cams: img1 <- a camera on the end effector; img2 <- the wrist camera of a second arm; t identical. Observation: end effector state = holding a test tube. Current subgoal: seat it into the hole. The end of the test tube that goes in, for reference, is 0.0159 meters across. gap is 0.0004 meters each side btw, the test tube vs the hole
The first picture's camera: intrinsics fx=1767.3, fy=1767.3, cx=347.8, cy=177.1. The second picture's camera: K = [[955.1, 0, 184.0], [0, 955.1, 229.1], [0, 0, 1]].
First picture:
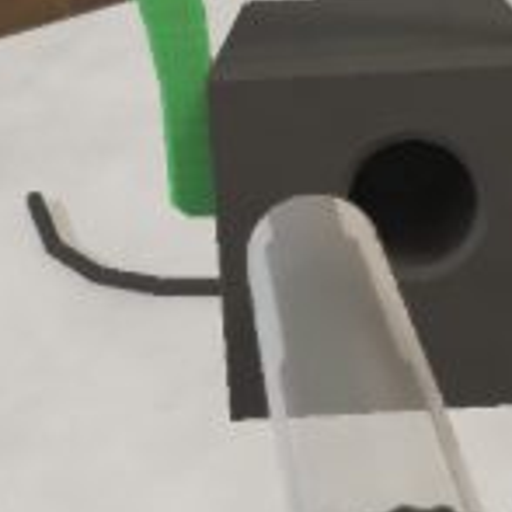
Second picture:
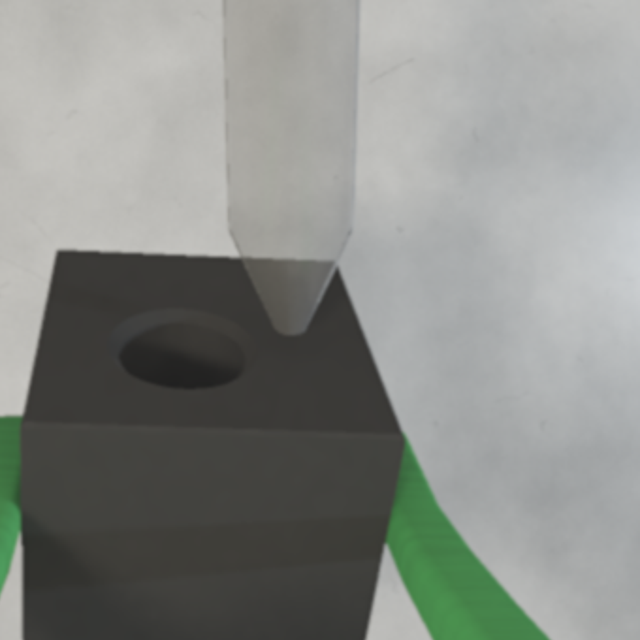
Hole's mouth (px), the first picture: [413, 206]
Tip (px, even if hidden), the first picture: [303, 222]
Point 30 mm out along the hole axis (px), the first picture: [424, 265]
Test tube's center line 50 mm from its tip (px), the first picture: [345, 374]
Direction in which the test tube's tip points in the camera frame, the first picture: [-0.11, -0.28, 0.96]
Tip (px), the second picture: [290, 328]
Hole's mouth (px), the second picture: [182, 346]
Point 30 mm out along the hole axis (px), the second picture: [198, 129]
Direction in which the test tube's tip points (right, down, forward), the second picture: [0.04, 0.94, 0.35]
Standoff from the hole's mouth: 3.0 mm
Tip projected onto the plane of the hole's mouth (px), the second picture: [287, 347]
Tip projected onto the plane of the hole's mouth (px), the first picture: [304, 216]
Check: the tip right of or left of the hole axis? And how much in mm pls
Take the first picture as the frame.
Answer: Left, 13.9 mm
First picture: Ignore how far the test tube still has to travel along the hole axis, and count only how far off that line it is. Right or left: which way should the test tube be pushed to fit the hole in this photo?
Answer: It should be pushed to the right.
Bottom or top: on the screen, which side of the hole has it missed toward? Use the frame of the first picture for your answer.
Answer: bottom
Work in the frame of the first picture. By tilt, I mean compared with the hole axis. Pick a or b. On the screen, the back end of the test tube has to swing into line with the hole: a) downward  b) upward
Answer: b
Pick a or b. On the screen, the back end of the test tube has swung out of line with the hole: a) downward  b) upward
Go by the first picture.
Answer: a
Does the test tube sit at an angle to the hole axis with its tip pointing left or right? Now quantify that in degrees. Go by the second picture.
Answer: Right, 6 degrees
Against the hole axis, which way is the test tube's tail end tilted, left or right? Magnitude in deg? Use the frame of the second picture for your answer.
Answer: Left, 6 degrees
